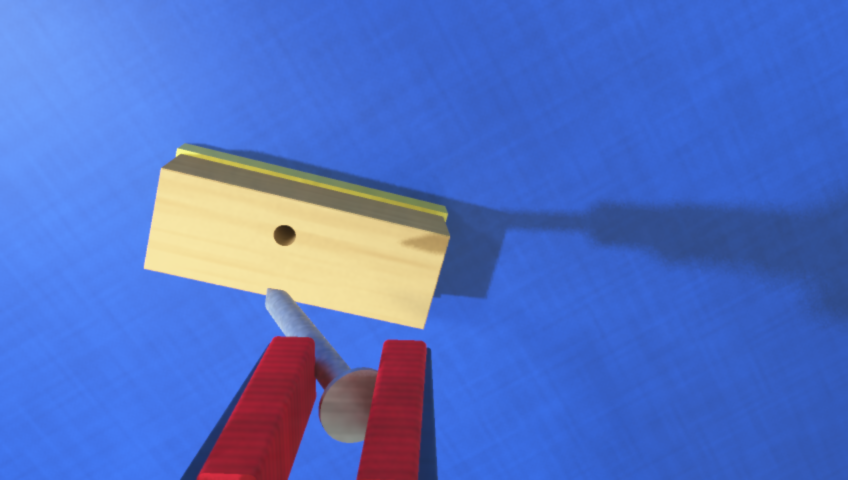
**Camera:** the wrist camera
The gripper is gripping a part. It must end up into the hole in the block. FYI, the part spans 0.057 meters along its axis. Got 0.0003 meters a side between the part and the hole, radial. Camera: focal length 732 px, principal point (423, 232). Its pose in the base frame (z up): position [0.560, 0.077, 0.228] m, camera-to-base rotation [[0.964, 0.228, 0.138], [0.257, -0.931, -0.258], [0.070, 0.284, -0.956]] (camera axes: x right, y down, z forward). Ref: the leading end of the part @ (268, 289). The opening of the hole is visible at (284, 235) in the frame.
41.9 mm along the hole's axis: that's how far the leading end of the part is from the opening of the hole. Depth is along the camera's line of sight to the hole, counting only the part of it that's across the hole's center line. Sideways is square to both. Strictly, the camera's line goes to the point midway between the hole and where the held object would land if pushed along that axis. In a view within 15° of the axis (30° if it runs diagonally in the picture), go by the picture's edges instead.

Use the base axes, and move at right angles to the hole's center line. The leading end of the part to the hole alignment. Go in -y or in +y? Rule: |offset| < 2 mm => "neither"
neither
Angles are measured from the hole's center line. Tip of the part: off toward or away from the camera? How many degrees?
Away, 8.9°
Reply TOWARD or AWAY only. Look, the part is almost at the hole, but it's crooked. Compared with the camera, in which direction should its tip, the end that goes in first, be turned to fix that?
TOWARD
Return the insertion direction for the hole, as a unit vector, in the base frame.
[0.00, 0.00, -1.00]
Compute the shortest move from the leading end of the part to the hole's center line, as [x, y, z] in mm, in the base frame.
[-1.0, -0.2, 0.0]
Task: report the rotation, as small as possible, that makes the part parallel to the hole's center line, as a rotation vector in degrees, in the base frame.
[6, -20, 0]
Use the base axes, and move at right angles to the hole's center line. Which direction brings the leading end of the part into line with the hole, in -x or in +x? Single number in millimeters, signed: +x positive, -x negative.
-1.0
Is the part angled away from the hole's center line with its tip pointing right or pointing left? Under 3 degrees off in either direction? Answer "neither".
left
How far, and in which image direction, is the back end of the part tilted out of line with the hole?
19.4° to the right
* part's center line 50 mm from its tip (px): (343, 386)
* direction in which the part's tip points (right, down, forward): [-0.43, -0.25, 0.87]
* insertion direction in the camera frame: [-0.07, -0.28, 0.96]
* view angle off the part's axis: 23.6 degrees
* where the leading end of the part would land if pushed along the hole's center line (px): (288, 235)
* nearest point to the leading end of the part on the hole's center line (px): (263, 289)
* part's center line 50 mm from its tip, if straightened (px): (226, 403)
